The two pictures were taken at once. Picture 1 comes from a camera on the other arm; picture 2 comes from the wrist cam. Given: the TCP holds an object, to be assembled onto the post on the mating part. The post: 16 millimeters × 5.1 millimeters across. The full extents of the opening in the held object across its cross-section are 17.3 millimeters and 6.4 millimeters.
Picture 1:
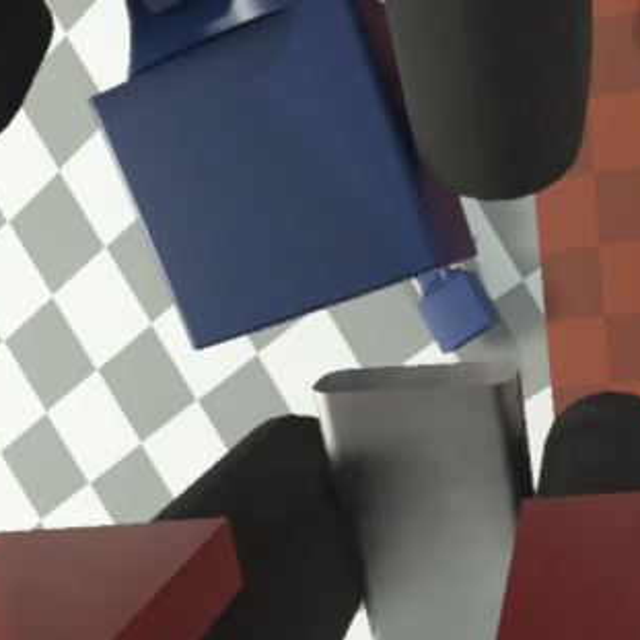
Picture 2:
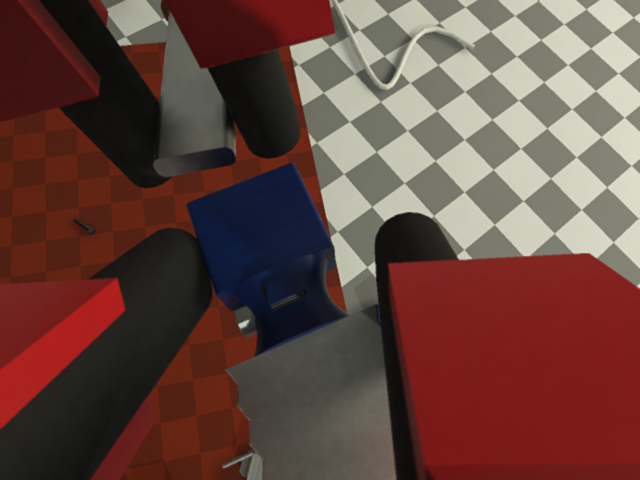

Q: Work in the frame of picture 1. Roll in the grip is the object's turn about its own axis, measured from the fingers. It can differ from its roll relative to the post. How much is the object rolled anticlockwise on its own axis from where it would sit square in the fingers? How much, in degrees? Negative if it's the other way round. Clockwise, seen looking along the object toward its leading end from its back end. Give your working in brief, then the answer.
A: Across its leading end, its midline runs from (225, 342) to (464, 260)
Square in the fingers, that would run from (221, 343) to (466, 259)
So it's rolled about 4° clockwise
=> -4

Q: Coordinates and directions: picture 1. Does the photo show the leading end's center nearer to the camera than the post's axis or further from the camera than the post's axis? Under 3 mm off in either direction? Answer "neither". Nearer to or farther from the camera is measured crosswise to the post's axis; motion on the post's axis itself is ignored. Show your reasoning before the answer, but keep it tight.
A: Picture 1: leading end at (340, 303), post at (415, 376)
Picture 2: leading end at (246, 196), post at (195, 162)
Let g be the gap along the axis, d the offset away from picture 1's camera, and s the offset to the right in picture 1
s ≈ -4.7 mm
In picture 1 it looks 7.0 mm out along the axis: 0.94 g + 0.34 d + 0.01 s = 7.0
In picture 2 it looks 10.4 mm across the axis (right is positive): 0.65 d - 0.76 s = 10.4
Solving: g = 3.7 mm, d = 10.5 mm
=> Further

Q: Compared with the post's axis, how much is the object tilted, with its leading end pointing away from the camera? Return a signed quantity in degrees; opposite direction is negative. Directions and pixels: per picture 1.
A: -15

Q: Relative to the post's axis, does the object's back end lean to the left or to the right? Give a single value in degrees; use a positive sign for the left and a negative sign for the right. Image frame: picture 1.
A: 9
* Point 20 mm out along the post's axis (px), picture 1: (364, 92)
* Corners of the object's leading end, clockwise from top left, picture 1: (189, 353), (444, 266), (481, 255), (257, 332)
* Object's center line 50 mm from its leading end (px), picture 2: (345, 440)
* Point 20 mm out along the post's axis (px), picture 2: (192, 245)
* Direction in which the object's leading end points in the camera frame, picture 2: [-0.39, -0.83, 0.39]
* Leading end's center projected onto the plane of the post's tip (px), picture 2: (245, 183)
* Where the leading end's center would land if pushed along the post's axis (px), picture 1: (349, 345)

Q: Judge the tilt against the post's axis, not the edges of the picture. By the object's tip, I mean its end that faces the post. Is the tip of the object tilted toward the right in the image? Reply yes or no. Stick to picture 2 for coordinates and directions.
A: no
